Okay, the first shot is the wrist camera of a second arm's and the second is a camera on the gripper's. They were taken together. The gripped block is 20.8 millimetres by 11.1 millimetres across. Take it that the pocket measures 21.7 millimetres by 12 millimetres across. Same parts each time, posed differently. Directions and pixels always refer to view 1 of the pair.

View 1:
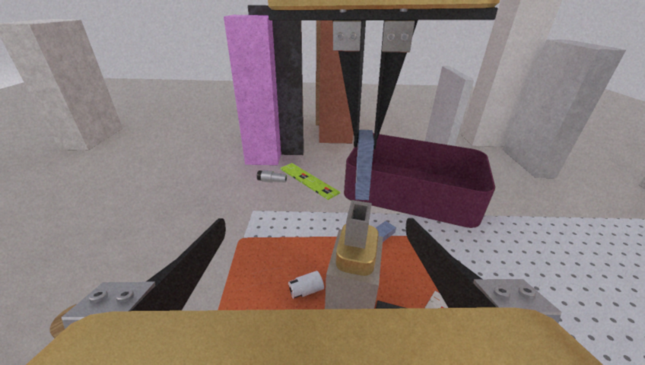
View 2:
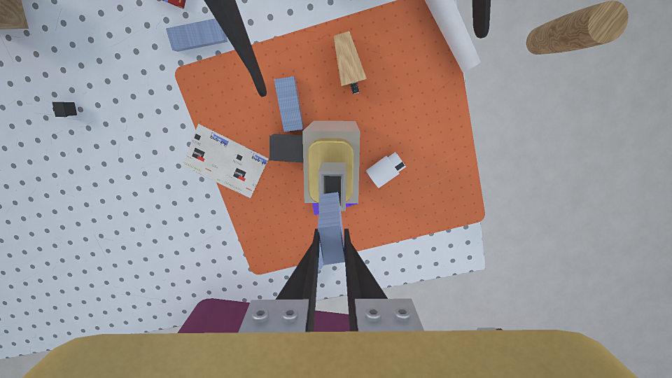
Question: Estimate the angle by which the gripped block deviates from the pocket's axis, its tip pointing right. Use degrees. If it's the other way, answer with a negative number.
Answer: 2
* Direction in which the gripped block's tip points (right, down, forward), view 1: [0.02, 0.84, 0.55]

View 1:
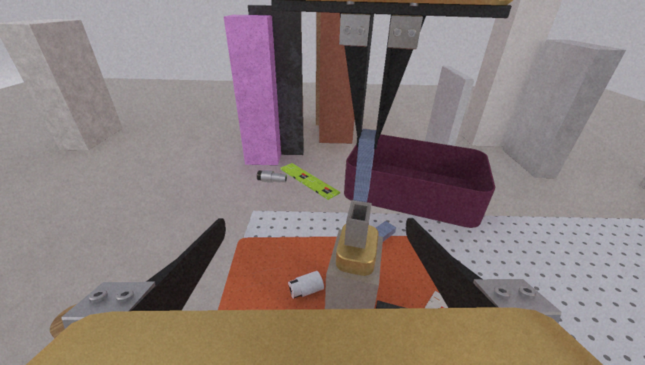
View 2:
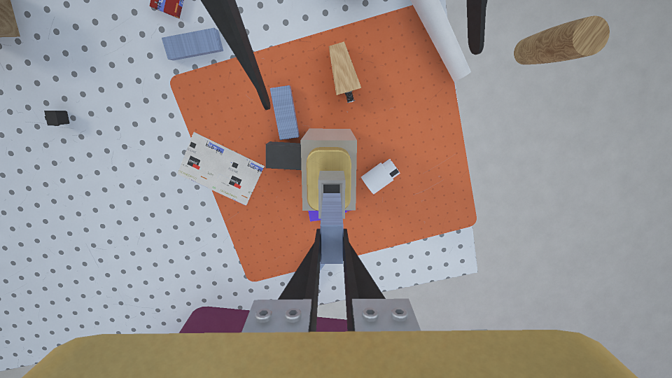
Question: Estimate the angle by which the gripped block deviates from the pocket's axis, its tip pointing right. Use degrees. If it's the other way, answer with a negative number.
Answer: 0
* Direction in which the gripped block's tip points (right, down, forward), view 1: [-0.02, 0.84, 0.54]
